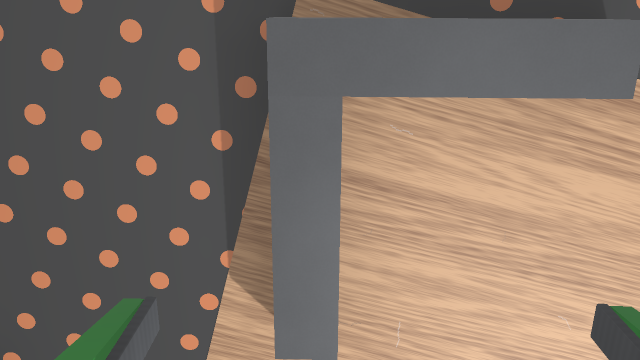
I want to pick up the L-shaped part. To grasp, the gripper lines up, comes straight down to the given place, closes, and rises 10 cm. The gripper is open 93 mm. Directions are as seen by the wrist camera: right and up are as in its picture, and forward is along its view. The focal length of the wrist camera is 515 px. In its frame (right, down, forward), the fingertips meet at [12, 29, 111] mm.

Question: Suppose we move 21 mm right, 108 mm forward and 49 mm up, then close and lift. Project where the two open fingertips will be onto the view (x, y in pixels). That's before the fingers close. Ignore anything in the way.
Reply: [287, 131] and [506, 133]

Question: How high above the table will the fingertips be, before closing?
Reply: 13 mm

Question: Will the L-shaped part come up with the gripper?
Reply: No.

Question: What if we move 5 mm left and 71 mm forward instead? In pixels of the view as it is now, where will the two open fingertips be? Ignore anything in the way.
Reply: [208, 260] and [472, 264]
